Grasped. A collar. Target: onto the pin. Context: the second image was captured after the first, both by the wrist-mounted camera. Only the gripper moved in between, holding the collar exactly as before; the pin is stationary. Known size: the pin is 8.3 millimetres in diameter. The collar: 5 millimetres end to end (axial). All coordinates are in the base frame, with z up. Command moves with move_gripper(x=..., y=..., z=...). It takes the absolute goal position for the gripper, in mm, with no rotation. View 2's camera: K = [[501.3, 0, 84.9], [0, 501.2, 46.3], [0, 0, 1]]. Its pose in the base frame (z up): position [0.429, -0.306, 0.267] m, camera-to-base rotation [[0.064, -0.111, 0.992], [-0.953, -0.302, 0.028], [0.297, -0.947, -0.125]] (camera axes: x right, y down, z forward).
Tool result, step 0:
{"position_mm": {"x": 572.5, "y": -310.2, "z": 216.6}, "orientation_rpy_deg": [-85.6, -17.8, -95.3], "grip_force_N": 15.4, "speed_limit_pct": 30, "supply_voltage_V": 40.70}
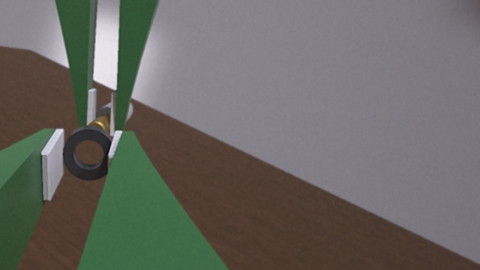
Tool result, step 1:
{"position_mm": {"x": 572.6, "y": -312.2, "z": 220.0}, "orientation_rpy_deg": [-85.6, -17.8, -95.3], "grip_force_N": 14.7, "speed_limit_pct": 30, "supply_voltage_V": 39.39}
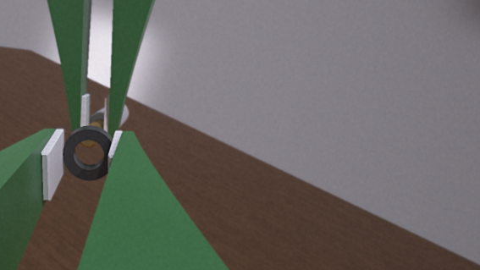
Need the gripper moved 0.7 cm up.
move_gripper(x=572.6, y=-312.2, z=227.0)

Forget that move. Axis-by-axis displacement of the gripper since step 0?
{"x": 0.1, "y": -2.0, "z": 3.4}
